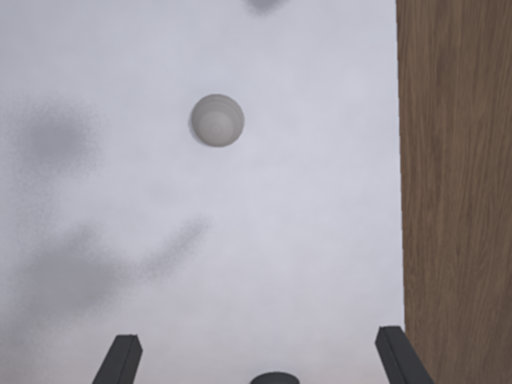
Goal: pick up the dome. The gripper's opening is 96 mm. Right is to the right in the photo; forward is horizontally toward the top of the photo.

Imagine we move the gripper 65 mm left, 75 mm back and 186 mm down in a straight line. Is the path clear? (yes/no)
yes
